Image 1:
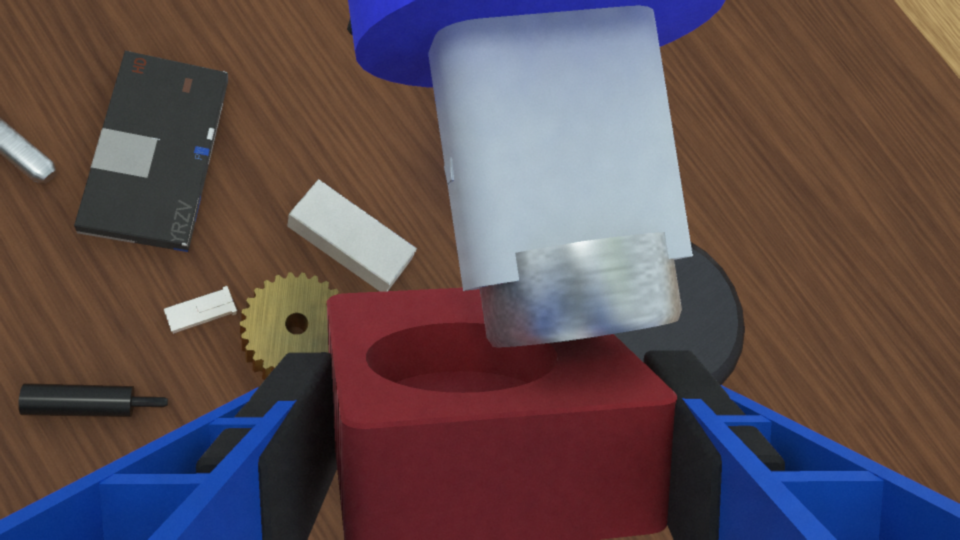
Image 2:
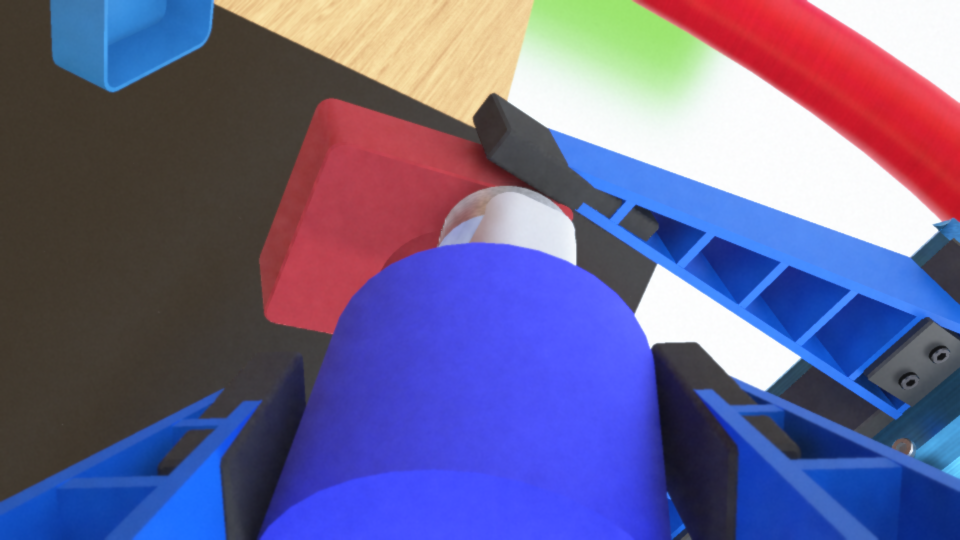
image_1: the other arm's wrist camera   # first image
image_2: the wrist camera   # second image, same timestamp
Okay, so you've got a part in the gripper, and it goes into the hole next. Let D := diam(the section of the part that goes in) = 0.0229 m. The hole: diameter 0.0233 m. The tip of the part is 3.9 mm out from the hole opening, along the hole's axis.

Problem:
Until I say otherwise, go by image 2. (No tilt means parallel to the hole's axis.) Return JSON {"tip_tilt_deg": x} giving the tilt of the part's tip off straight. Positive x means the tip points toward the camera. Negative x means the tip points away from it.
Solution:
{"tip_tilt_deg": -9.8}
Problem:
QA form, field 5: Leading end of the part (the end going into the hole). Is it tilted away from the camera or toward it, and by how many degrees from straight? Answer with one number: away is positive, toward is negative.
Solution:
9.8°
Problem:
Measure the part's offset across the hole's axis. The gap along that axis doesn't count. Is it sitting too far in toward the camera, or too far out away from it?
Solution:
Too far in toward the camera
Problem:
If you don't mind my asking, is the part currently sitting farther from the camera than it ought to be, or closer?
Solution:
closer
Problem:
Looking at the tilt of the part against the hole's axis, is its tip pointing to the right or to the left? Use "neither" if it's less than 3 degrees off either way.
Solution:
right
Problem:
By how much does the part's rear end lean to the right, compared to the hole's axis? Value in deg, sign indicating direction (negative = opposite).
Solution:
-17.6
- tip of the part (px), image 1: x=584, y=333
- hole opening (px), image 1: x=462, y=353
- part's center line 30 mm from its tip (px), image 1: x=546, y=82
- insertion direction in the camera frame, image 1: [-0.01, 0.96, 0.27]
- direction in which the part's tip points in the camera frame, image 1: [0.15, 0.99, -0.04]
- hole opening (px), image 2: x=441, y=284
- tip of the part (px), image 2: x=507, y=242
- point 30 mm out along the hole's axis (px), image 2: x=484, y=403
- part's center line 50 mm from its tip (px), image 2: x=480, y=458
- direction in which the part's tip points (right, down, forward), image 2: [0.09, -0.55, 0.83]
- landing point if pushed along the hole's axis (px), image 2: x=501, y=230
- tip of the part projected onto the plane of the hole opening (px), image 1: x=583, y=363
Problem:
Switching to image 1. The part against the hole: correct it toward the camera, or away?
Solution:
away
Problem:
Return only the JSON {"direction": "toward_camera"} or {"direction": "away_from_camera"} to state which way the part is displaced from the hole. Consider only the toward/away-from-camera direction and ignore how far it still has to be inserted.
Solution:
{"direction": "toward_camera"}
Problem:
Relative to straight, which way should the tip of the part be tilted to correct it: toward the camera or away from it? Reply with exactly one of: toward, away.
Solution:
away
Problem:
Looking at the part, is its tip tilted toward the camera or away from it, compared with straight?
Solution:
toward
